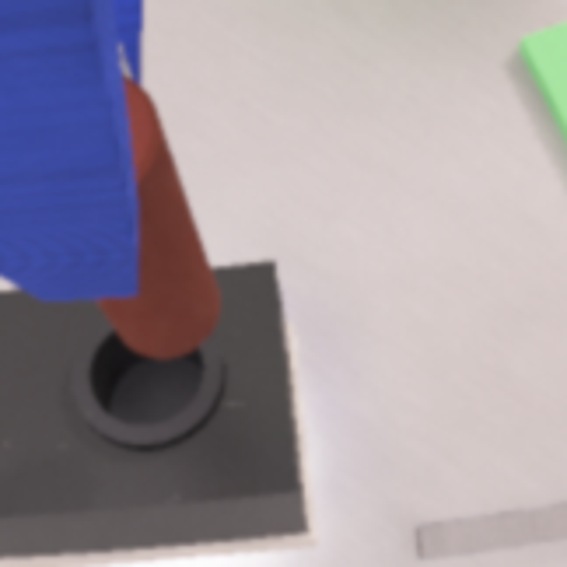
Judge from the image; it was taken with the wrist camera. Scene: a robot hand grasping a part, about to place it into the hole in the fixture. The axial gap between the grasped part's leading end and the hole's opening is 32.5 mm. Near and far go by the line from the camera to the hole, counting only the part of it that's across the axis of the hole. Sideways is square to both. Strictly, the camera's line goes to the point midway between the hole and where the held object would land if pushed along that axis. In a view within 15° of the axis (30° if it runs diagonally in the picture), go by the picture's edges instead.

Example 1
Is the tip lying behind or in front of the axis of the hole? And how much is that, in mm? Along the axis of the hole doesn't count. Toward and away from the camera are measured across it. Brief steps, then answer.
Tip at [166, 306], hole at [146, 370]
Gap along the axis ≈ 32.5 mm
Pushed straight in, it lands at [195, 379]
Its miss has a component of 28.0 px toward the viewer
Scale that way ≈ 4.47 px/mm
Offset = 28.0 / 4.47 = 6.3 mm
Answer: In front, 6.3 mm

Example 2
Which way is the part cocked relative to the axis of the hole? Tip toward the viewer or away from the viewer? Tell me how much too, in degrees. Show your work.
If it were straight, the part would be seen about 29° from end-on
It's seen about 22° from end-on
Its rear end leans 29 - 22 = 7° toward the viewer, so its tip points away from the viewer
Answer: Away, 7°

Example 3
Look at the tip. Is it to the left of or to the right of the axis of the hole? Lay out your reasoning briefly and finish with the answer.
Tip at [166, 306], hole at [146, 370]
Gap along the axis ≈ 32.5 mm
Pushed straight in, it lands at [195, 379]
Its miss has a component of 41.3 px to the right
Scale that way ≈ 4.91 px/mm
Offset = 41.3 / 4.91 = 8.4 mm
Answer: Right
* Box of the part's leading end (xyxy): [118, 260, 215, 354]
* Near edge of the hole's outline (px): [167, 420]
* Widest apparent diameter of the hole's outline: 116 px
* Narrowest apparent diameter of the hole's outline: 105 px
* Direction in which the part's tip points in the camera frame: [0.00, 0.40, 0.91]
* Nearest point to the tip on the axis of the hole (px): [110, 297]
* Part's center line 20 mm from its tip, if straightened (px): [144, 248]
